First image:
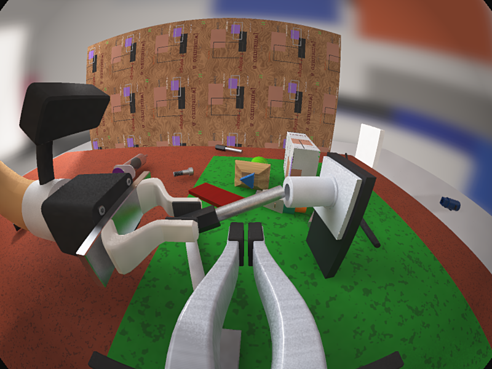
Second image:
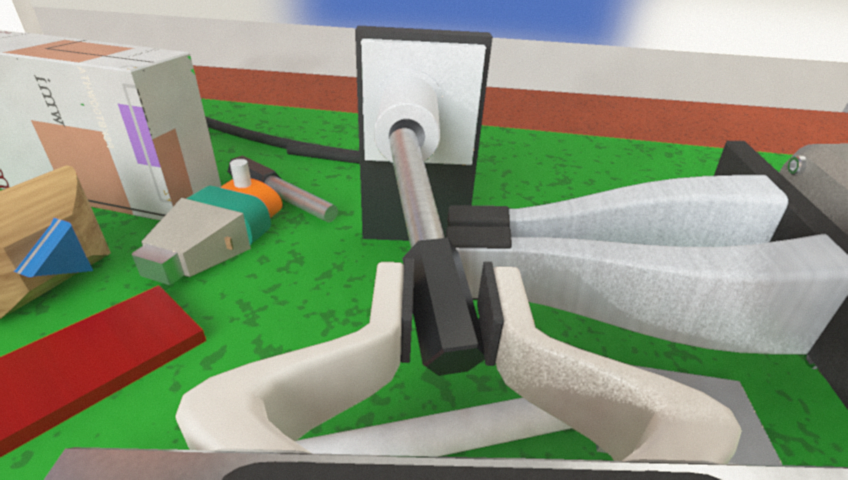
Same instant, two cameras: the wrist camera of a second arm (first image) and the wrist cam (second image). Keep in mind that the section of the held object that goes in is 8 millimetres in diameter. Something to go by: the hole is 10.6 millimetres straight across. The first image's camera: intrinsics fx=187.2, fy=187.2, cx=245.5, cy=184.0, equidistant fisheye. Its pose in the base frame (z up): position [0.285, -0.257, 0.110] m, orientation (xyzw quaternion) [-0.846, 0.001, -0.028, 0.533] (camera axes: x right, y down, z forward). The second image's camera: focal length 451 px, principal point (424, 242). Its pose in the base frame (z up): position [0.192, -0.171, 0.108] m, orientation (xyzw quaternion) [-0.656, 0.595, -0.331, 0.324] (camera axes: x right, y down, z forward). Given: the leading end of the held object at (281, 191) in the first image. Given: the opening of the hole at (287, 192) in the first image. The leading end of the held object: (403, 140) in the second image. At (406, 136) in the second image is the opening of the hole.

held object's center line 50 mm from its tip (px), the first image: (202, 220)
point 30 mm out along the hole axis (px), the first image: (237, 192)
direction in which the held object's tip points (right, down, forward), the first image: [0.93, -0.33, 0.17]
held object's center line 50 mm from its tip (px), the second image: (438, 287)
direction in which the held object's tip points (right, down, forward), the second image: [-0.18, -0.76, 0.62]
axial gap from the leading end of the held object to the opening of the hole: 3.0 mm
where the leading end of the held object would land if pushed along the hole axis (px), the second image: (403, 136)
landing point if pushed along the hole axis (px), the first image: (286, 191)

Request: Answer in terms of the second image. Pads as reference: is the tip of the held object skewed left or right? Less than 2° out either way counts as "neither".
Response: left

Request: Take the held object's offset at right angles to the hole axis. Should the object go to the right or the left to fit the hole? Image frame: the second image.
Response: It should go to the right.

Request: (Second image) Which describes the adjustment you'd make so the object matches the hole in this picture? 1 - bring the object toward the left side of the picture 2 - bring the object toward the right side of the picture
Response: 2

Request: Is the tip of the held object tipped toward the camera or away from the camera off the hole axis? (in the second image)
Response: toward

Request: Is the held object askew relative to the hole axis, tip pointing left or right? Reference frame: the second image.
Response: left

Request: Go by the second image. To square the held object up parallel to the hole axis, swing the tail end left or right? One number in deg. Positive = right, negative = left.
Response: -12
